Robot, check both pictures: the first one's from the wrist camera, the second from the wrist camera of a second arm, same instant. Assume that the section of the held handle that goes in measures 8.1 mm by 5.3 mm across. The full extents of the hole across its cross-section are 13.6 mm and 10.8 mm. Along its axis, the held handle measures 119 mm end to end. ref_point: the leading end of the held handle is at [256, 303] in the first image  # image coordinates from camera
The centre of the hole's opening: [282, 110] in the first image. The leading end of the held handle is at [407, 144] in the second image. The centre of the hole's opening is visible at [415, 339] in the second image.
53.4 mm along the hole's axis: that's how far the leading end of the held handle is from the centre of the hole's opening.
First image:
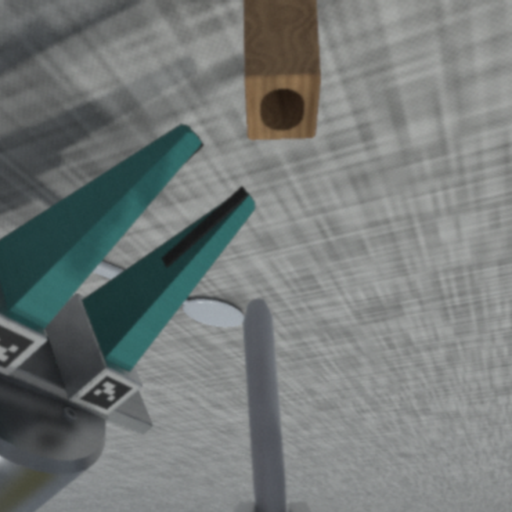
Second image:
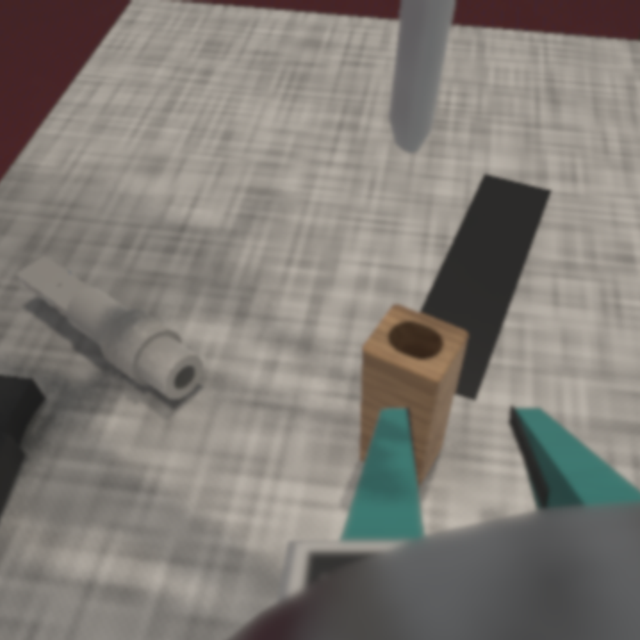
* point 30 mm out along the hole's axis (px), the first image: [286, 216]
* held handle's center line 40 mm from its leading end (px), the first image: [269, 488]
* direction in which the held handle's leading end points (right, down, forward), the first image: [-0.07, -0.97, 0.24]
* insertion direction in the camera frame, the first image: [-0.02, -0.96, 0.28]
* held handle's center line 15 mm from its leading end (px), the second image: [421, 48]
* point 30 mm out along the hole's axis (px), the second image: [428, 239]
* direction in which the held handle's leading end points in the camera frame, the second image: [-0.08, 0.57, 0.82]
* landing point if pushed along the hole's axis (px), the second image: [389, 355]
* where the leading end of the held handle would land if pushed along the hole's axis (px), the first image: [252, 101]
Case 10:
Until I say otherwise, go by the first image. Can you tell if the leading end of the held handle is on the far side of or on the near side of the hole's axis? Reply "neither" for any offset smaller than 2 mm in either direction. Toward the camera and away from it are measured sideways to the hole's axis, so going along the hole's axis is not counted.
near side
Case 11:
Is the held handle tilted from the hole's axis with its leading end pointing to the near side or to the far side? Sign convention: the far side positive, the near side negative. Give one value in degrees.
-3
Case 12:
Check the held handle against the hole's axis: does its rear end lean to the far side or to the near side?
far side
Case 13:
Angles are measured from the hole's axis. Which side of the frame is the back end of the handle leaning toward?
Right
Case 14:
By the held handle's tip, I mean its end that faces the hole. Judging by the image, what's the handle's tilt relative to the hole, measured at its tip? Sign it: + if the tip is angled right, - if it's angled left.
-3°
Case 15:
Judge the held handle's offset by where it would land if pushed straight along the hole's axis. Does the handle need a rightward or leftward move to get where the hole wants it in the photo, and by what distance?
Rightward, 7.1 mm
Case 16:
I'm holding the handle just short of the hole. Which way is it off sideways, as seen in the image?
Left.
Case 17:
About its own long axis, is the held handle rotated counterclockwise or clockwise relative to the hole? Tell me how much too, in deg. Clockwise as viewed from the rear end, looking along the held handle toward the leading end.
clockwise, 25°
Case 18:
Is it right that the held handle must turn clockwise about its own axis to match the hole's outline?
no
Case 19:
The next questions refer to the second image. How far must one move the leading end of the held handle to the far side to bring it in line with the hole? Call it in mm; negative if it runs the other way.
5.4
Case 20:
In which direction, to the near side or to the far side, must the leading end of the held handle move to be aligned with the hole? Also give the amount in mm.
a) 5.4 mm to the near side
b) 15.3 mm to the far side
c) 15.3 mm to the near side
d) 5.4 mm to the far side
d
